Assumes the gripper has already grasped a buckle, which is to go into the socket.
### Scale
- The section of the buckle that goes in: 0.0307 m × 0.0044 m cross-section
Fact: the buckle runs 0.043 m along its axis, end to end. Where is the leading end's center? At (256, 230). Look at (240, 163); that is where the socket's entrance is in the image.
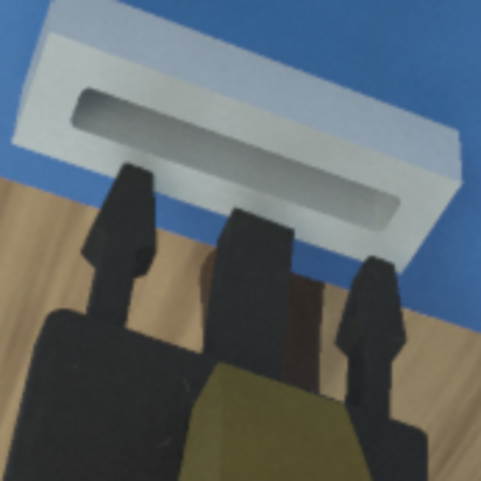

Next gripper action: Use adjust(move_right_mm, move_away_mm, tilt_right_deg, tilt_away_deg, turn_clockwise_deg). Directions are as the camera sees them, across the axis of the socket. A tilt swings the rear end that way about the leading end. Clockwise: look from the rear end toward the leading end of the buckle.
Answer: adjust(-1.8, -5.8, 3, 2, 0)
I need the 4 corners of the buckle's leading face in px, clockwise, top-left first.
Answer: (123, 160), (397, 264), (378, 294), (109, 194)
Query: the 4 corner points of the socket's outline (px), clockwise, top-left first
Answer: (83, 85), (404, 199), (381, 233), (68, 126)
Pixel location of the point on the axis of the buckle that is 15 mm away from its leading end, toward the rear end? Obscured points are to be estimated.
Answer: (243, 344)
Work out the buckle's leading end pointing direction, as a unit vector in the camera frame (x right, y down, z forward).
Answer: [0.03, -0.80, 0.60]
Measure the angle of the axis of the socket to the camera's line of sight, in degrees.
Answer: 41°
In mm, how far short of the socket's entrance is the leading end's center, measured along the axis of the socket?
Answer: 2.5 mm
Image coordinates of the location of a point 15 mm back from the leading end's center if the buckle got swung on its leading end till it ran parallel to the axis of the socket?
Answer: (250, 348)
